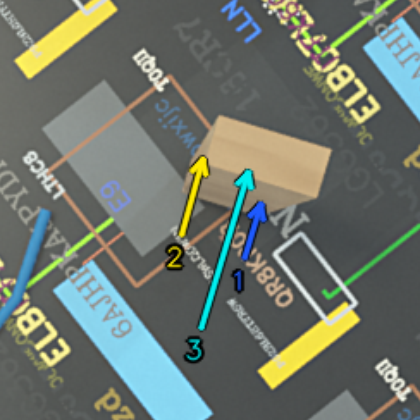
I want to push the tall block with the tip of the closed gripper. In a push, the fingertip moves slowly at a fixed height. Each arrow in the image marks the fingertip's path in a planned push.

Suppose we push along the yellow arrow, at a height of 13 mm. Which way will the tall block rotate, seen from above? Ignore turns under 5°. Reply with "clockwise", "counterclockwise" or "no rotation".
clockwise
